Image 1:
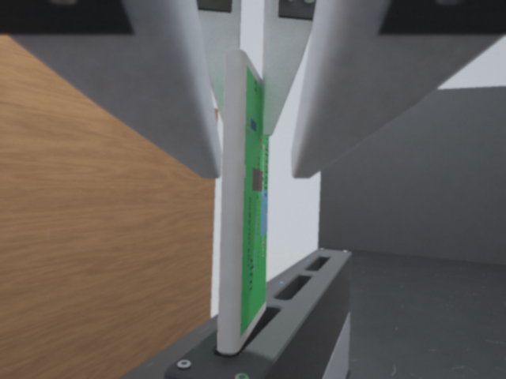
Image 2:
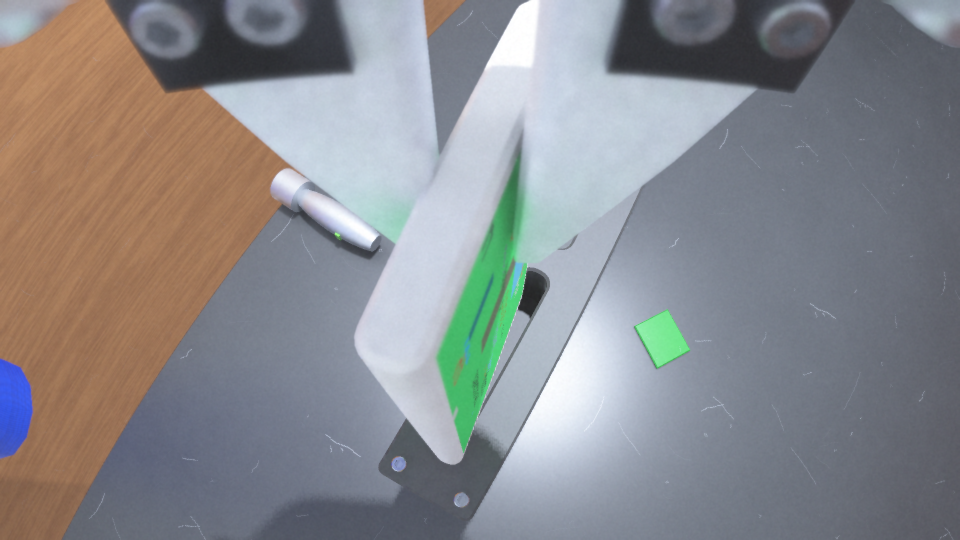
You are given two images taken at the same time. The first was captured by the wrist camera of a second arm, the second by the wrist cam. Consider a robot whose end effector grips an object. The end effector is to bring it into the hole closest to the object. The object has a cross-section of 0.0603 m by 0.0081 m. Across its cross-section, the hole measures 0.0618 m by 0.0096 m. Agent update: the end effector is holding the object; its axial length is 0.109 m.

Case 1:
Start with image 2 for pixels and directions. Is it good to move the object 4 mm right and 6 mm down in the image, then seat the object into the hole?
No. That move goes the wrong way. Swing the object's upper end 3° down in the image, pivoting on its tip. Twist it 9° clockwise, as seen from its upper end. Move the object 4 mm right and 6 mm up in the image. Then slide it straight in.
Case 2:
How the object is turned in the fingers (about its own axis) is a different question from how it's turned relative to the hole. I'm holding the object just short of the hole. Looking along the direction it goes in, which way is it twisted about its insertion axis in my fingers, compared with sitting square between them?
Clockwise
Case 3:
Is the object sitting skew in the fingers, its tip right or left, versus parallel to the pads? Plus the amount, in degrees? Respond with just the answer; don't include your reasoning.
0°
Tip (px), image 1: (245, 327)
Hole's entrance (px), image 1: (252, 326)
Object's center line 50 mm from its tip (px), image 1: (248, 210)
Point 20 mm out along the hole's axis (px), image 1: (253, 281)
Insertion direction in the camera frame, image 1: [-0.04, 1.00, 0.01]
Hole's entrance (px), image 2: (493, 353)
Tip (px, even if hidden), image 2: (481, 370)
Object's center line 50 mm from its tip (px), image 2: (481, 312)
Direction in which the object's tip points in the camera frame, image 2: [0.00, 0.43, 0.90]
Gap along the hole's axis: 2 mm
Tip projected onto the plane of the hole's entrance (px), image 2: (481, 371)
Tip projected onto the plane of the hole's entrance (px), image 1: (245, 331)
